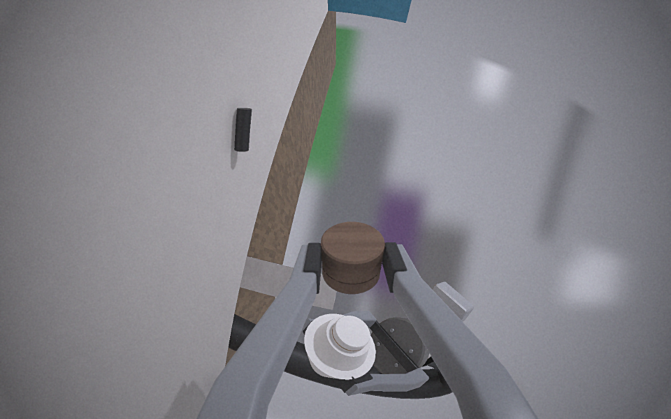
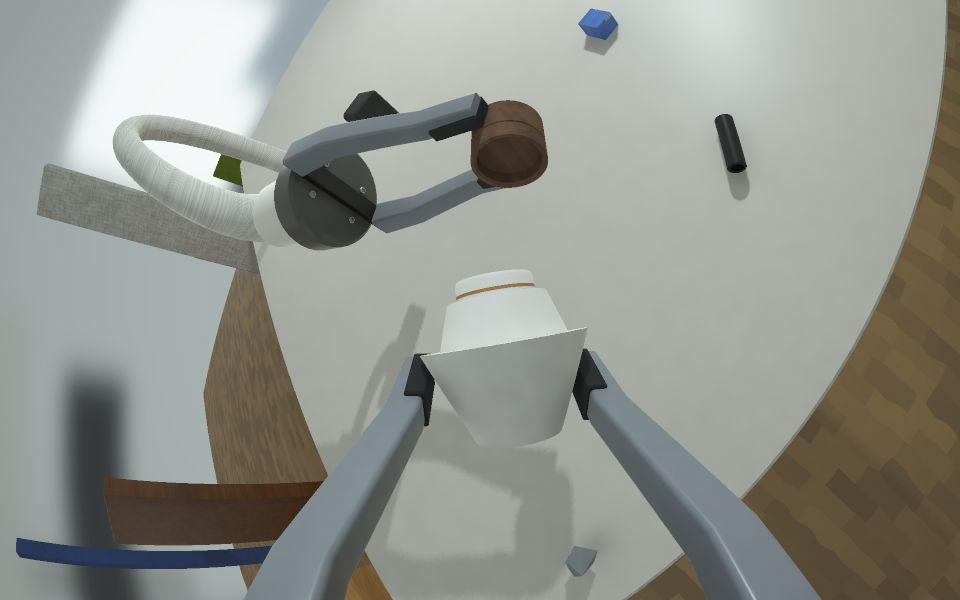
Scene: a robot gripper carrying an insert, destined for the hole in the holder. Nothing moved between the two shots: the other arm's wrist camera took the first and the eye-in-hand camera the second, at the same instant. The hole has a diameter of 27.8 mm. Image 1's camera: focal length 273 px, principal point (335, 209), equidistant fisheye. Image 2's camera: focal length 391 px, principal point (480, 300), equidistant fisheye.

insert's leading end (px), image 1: (353, 330)
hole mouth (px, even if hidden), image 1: (351, 271)
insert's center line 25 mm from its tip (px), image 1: (340, 346)
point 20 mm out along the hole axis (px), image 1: (349, 293)
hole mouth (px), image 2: (509, 162)
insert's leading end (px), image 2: (493, 278)
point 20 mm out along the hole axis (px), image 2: (511, 198)
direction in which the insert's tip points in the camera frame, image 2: [-0.17, -0.98, 0.11]
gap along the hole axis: 55.2 mm
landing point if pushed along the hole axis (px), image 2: (491, 163)
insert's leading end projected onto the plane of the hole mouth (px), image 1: (358, 280)
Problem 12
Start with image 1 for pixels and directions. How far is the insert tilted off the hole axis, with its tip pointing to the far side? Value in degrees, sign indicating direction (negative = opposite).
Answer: 4
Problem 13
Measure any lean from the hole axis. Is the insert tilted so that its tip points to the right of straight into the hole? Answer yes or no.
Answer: yes
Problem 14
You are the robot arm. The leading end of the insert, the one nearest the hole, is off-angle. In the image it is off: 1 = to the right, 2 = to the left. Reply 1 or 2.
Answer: 1
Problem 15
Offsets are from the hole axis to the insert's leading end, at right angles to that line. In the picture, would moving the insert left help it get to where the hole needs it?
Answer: Yes
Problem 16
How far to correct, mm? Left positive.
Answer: 4.2 mm
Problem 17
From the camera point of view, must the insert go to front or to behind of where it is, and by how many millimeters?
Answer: To behind, 6.3 mm
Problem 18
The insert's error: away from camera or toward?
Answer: Toward the camera.
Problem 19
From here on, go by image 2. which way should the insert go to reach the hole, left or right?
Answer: right
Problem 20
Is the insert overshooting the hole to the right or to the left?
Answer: left
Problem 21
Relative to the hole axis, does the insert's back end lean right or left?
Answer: right
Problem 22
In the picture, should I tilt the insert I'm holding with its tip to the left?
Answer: No
